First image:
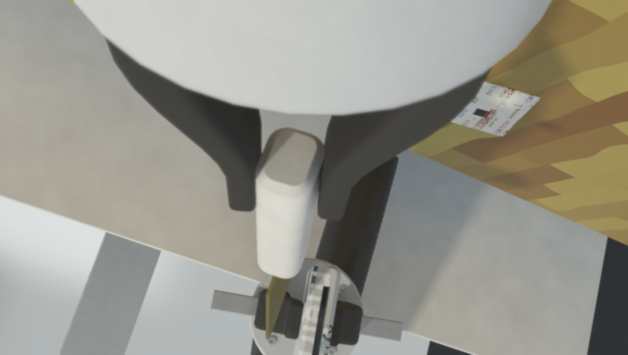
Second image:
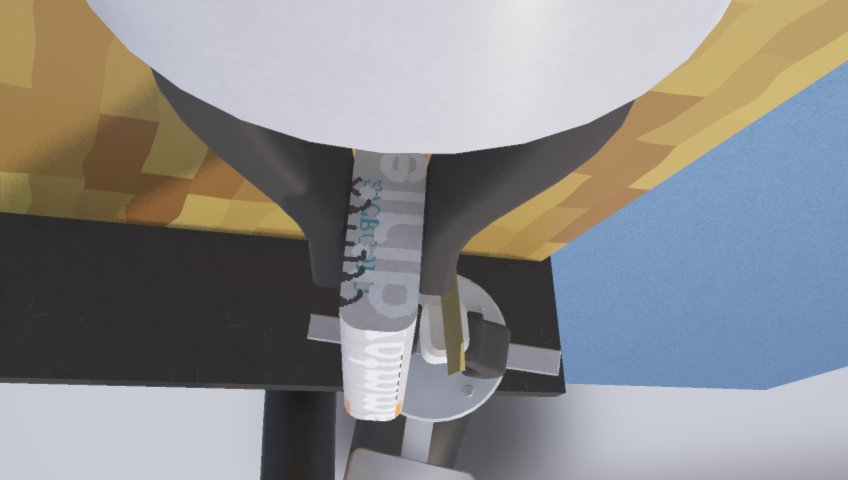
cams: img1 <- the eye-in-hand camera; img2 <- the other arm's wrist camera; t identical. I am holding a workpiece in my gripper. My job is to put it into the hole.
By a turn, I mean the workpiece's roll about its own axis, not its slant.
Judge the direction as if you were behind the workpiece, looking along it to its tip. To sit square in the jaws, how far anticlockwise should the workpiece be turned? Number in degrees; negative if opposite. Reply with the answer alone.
13.7
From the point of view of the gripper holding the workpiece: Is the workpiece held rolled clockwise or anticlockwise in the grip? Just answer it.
clockwise
